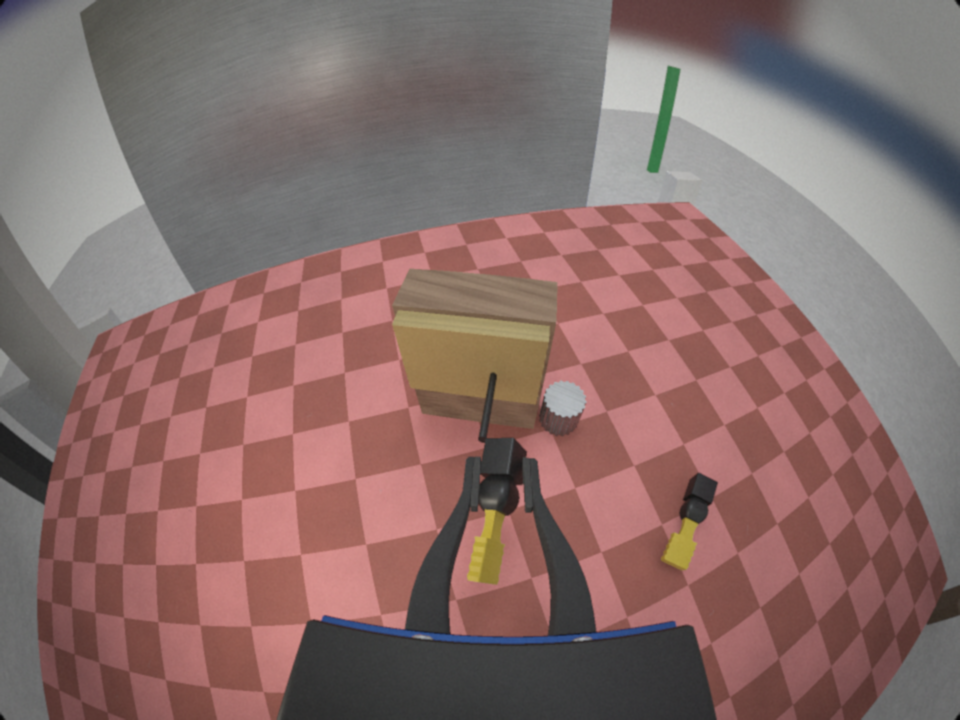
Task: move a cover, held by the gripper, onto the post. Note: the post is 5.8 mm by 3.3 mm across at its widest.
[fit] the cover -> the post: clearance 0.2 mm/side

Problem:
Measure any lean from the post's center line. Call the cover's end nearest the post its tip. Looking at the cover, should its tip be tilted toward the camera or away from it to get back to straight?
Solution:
away
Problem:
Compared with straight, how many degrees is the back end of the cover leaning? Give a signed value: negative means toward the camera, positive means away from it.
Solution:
+4°
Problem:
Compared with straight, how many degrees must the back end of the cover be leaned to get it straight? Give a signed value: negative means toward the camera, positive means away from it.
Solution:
-4°
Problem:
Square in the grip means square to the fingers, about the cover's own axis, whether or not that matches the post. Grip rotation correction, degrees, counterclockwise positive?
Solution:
-26°
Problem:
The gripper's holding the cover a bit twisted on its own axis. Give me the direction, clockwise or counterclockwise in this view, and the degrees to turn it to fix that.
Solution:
Clockwise, 26°
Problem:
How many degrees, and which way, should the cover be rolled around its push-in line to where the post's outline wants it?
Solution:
25° clockwise.
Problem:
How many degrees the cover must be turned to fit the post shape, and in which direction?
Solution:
25° clockwise
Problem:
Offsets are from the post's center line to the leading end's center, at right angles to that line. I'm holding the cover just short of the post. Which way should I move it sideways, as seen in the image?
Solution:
Left.
